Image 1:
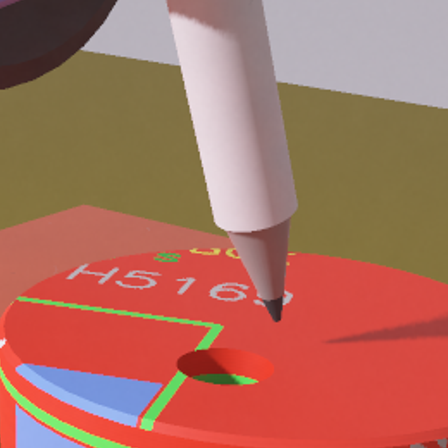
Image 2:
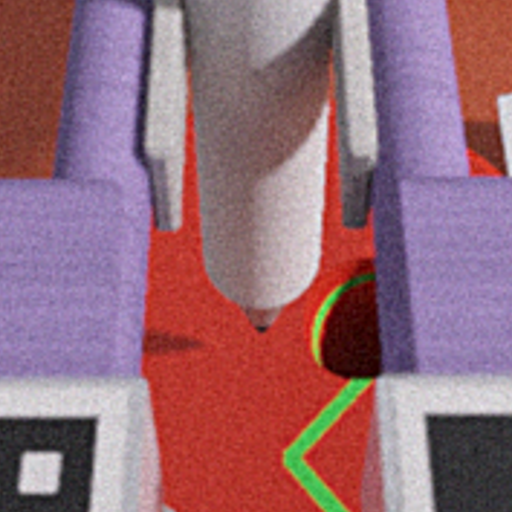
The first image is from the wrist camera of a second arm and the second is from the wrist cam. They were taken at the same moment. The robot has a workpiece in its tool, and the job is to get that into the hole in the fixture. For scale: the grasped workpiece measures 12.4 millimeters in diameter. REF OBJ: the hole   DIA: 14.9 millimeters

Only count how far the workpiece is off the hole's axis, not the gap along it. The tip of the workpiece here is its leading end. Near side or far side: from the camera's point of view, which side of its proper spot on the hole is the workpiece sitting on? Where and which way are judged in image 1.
Far side
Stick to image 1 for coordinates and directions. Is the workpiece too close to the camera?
No.
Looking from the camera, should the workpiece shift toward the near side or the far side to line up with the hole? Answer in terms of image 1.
Near side
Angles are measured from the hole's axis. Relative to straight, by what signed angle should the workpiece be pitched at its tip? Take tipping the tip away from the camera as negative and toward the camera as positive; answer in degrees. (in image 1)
+11°
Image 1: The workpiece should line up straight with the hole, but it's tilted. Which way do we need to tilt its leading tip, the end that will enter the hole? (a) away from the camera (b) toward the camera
b
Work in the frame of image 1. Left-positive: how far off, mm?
-7 mm
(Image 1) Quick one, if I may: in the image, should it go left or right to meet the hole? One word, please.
left
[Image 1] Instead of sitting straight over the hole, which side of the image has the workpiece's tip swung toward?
Right
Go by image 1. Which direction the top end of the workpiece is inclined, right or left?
It is inclined to the left.
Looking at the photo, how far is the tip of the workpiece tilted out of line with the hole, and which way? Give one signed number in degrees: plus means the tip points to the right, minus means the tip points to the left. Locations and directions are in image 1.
14°
